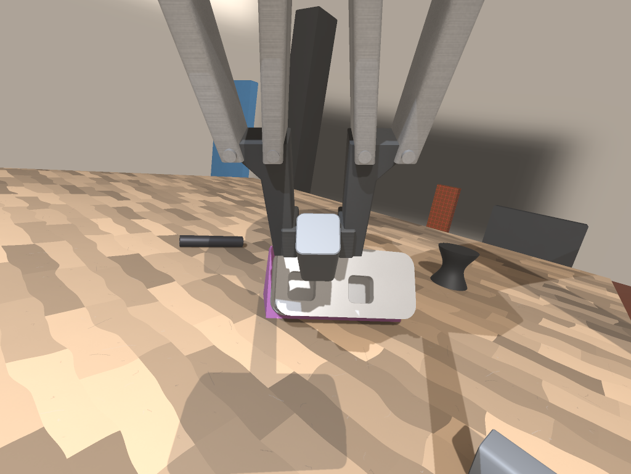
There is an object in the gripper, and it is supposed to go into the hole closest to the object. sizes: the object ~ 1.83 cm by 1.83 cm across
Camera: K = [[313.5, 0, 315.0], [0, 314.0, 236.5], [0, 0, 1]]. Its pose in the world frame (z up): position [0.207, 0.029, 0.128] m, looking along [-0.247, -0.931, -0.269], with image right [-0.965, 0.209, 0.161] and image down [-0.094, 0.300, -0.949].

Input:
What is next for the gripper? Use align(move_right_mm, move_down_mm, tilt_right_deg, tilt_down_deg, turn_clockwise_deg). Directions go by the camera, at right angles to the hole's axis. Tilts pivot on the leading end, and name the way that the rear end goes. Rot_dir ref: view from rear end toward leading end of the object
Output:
align(3.7, 6.8, 15, 8, 0)
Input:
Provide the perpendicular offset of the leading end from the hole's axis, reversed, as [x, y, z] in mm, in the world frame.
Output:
[-3.9, 3.4, -5.7]
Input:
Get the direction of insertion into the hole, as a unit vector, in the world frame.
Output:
[0.00, -0.86, -0.51]
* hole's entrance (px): (302, 285)
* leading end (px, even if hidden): (317, 265)
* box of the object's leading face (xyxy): [301, 249, 333, 280]
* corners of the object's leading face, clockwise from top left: (302, 249), (333, 250), (333, 280), (301, 280)
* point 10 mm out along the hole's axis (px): (305, 284)
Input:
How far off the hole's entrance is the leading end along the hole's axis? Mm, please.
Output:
Can't tell exactly when looking along the axis: about 41 to 64 mm. A side view would settle it.
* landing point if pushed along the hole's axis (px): (297, 276)
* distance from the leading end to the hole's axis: 7.7 mm
